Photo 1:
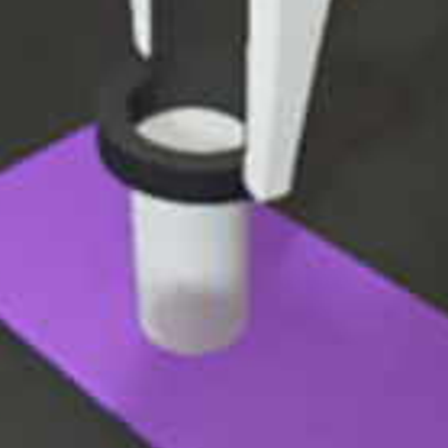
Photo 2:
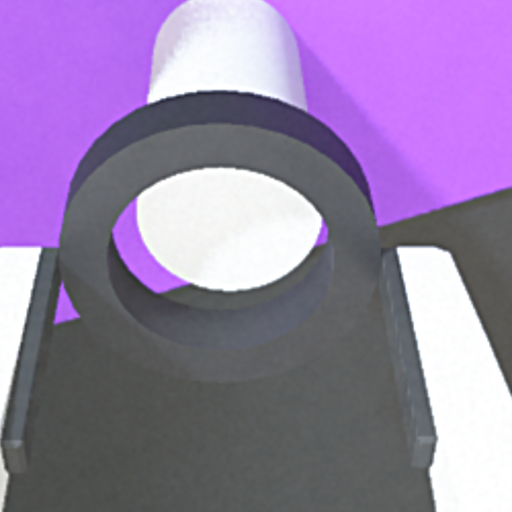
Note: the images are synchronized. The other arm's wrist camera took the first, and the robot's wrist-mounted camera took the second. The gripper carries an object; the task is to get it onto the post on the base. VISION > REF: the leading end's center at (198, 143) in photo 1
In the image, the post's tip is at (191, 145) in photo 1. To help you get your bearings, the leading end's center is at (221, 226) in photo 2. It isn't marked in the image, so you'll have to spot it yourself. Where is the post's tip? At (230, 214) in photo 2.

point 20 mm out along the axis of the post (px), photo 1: (189, 46)
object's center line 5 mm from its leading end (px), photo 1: (199, 119)
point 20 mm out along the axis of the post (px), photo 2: (232, 319)
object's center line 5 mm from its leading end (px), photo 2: (221, 251)
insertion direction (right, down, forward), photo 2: [-0.06, -0.61, 0.79]
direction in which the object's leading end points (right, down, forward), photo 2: [-0.05, -0.64, 0.76]
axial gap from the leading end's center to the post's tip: 0.9 mm
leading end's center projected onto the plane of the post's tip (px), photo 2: (221, 222)
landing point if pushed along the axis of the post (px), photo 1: (198, 147)
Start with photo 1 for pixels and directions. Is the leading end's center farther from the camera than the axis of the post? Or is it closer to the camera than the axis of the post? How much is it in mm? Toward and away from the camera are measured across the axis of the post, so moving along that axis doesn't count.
closer, 0.5 mm
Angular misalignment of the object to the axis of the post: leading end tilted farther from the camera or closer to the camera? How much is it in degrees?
closer, 1°
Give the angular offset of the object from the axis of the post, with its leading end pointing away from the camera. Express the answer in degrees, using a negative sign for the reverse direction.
-1
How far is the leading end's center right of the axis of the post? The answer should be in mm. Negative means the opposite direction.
1.3
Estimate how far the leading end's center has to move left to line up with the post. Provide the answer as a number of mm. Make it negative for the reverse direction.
1.3
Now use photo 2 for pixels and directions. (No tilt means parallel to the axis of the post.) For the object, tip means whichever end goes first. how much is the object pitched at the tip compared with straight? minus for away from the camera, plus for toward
+2°
